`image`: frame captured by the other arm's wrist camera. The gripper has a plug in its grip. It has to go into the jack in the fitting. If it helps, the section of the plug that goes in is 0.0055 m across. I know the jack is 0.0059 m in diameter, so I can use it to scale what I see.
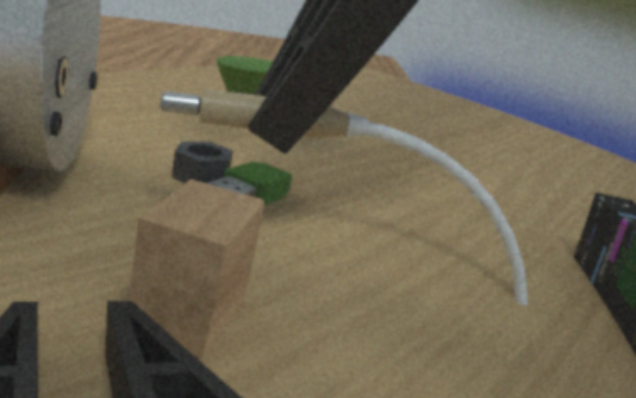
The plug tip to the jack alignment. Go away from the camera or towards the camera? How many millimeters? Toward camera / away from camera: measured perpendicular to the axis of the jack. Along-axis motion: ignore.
Can't tell exactly from this view: somewhere between 2.0 mm towards and 8.0 mm away. A closer look or another angle would help.
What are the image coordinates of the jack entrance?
(63, 76)
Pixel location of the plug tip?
(161, 101)
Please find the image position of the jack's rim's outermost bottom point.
(62, 87)
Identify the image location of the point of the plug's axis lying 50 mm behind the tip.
(339, 123)
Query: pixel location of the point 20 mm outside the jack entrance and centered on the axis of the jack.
(133, 83)
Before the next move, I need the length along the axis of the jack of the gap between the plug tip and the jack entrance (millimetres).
28.4 mm
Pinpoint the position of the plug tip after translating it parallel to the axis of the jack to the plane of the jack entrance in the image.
(60, 90)
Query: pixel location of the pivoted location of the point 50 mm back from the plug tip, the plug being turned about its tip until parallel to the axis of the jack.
(339, 123)
